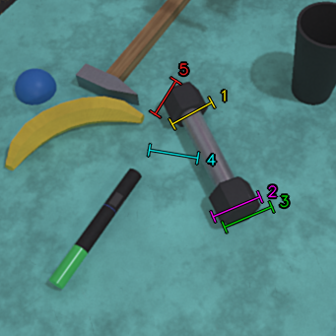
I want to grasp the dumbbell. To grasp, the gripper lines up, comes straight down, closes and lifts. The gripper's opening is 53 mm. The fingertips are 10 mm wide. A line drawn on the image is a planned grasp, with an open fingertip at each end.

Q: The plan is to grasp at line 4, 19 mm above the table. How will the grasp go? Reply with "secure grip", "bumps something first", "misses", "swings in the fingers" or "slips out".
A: bumps something first
